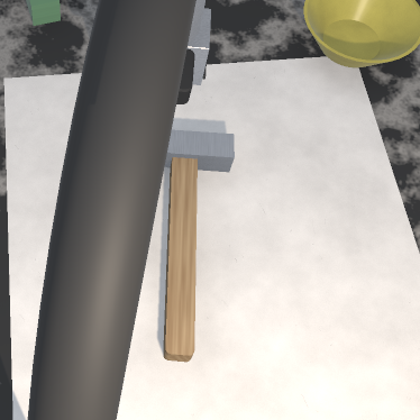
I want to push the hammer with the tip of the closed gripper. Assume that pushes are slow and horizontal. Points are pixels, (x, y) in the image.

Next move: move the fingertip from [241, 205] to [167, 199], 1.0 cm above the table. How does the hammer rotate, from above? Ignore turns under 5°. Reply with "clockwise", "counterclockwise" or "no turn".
clockwise
